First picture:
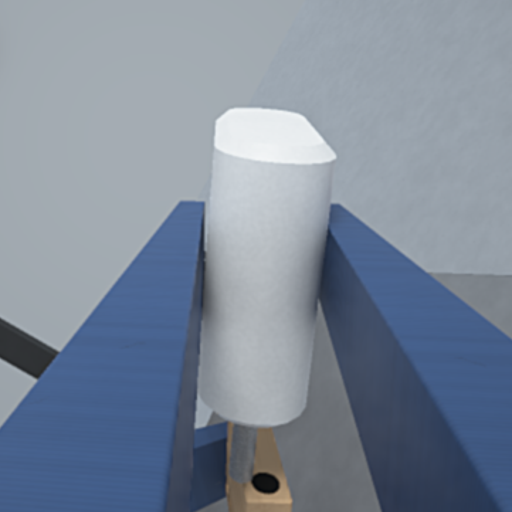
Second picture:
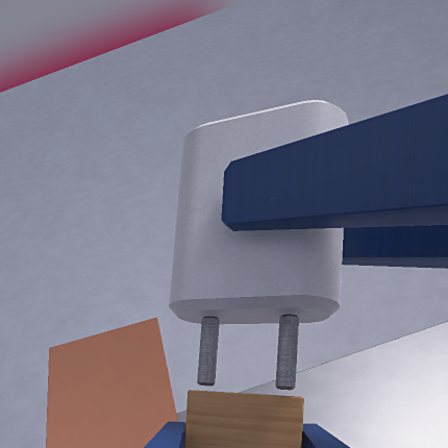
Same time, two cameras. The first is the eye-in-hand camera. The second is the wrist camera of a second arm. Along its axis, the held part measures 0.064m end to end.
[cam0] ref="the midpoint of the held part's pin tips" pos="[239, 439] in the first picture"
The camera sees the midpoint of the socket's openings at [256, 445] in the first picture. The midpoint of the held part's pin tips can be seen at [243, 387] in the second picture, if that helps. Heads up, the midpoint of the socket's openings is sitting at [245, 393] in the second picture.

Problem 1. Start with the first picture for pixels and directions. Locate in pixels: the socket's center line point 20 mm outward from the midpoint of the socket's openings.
[261, 354]
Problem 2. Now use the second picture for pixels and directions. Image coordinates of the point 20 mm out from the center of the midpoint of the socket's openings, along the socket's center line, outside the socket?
[250, 311]
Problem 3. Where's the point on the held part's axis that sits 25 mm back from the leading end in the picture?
[250, 283]
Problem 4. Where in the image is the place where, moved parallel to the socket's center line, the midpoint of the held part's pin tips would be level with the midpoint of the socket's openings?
[243, 393]
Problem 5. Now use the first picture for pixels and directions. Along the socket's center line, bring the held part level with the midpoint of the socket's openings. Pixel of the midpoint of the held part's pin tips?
[238, 445]
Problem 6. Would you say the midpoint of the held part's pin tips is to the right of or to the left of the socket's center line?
Left
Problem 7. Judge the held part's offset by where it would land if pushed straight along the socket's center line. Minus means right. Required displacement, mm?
-3.5 mm
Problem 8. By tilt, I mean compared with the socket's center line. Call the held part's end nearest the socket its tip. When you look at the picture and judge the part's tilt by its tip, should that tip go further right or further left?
The tip should go further right.
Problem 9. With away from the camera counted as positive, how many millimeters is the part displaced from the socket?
-0.7 mm
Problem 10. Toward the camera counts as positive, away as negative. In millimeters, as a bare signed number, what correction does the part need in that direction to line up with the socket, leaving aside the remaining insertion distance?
-0.7
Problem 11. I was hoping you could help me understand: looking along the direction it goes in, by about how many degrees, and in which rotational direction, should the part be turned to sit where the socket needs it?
6° counterclockwise
